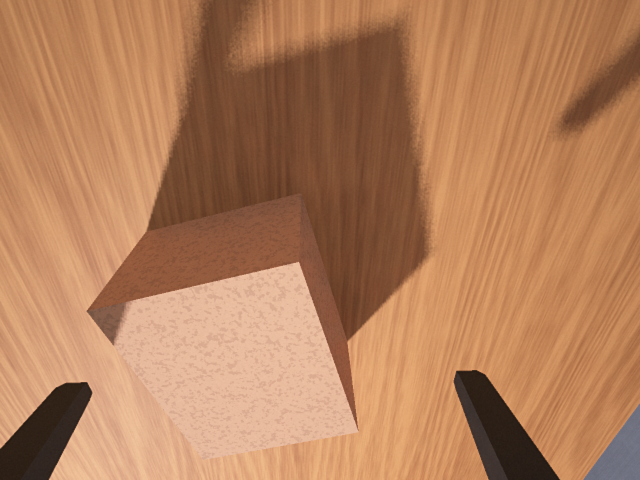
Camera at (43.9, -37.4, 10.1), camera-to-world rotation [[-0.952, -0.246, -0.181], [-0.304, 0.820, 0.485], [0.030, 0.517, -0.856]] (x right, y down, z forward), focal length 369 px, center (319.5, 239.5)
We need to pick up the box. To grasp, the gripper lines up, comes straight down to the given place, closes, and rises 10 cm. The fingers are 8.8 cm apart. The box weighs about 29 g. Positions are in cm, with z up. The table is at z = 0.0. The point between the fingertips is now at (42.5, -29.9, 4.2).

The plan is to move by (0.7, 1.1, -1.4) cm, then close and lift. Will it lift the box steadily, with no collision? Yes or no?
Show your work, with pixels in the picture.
Open fingertips: (88, 365) and (398, 356)
Their height above the table: 2.8 cm
Way in: clear.
The fingers overlap it by 0.8 cm from their tips.
Width at the pads: 5.2 cm
Once gripped, the pads press on it about 15° from head-on.
Weight: about 29 g
Center of mass: (250, 330), 0.2 cm horizontally from the middle of where it's gripped
The pads can hold that.
Answer: Yes

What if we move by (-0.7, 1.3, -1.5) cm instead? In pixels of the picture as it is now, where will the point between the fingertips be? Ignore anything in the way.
(289, 371)

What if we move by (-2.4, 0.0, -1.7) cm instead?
(357, 345)

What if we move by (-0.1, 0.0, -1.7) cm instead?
(281, 331)

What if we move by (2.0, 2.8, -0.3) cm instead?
(181, 423)
